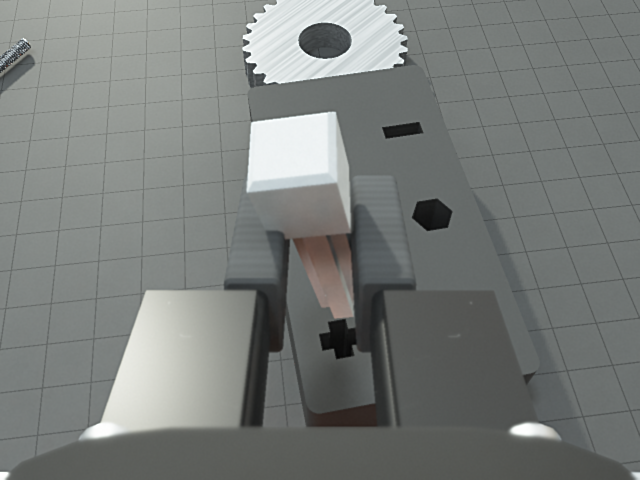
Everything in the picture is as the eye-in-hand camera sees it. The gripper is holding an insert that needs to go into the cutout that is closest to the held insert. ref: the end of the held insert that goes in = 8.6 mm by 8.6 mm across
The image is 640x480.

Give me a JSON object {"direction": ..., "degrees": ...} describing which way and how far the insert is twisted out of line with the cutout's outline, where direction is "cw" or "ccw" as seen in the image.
{"direction": "cw", "degrees": 11.1}
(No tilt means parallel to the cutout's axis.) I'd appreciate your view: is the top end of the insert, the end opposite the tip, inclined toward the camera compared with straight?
Yes
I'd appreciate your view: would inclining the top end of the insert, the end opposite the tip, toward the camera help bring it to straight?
No
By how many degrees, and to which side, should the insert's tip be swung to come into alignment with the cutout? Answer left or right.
10.3 degrees, left
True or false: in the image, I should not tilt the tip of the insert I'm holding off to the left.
False
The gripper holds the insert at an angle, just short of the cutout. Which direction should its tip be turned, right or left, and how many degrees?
Left, 10.3 degrees
